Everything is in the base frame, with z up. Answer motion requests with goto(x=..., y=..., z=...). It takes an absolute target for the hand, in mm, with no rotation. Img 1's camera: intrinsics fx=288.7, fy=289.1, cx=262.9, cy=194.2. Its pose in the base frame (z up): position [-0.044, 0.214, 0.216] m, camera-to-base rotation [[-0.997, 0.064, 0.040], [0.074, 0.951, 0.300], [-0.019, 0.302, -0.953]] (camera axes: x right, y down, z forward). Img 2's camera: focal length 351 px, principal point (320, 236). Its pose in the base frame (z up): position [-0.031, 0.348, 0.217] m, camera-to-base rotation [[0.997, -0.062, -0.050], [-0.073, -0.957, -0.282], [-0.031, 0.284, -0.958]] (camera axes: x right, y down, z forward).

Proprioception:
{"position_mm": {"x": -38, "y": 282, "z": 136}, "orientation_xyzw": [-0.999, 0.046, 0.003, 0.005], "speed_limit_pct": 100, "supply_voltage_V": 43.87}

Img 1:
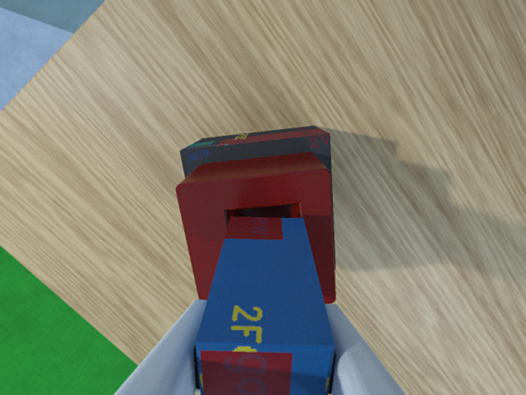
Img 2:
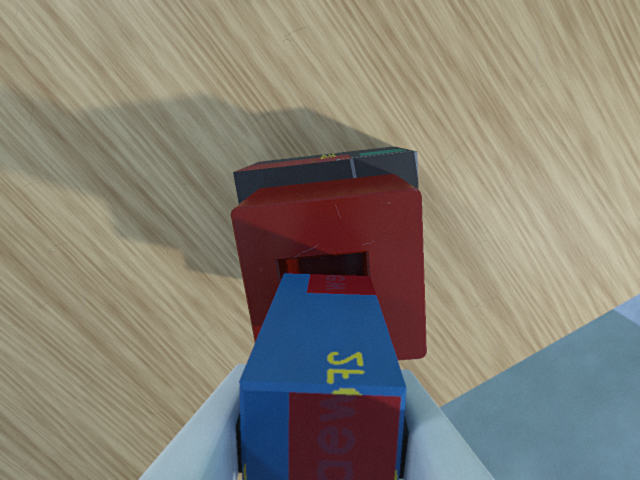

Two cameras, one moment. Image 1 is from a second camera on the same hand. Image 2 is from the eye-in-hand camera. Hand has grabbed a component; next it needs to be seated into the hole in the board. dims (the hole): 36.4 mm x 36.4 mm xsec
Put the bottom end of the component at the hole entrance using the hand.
goto(x=-38, y=284, z=126)
